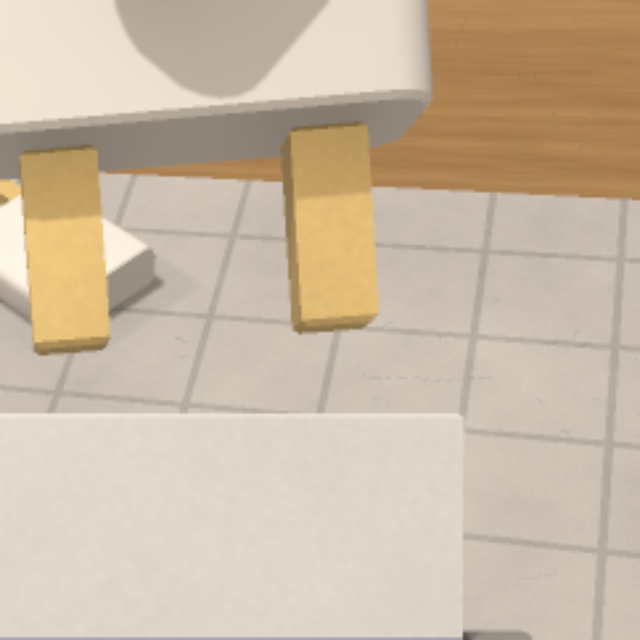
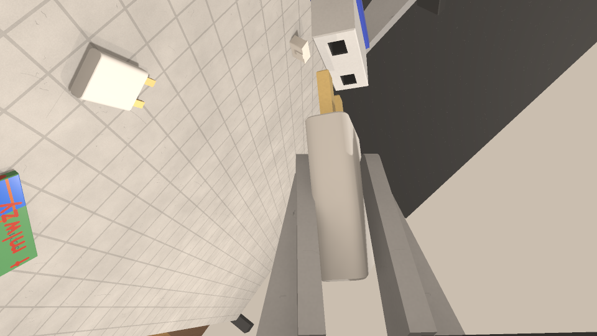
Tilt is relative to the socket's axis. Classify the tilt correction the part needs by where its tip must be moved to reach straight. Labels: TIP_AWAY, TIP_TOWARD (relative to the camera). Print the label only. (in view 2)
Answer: TIP_AWAY

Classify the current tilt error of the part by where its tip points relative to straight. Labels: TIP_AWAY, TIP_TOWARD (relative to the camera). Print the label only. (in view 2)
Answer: TIP_TOWARD

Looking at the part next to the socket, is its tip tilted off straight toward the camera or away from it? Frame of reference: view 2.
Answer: Its tip is tilted off toward the camera.

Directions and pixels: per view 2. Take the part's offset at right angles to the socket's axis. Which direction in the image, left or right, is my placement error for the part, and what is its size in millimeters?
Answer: Left, 5.1 mm

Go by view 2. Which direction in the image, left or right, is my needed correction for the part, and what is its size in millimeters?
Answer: Right, 5.1 mm

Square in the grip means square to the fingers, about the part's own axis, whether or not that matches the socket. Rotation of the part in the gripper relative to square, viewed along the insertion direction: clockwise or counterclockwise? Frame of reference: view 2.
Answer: Counterclockwise

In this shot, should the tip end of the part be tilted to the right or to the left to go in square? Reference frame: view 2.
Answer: It should be tilted to the right.

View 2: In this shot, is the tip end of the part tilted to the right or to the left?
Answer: It's tilted to the left.
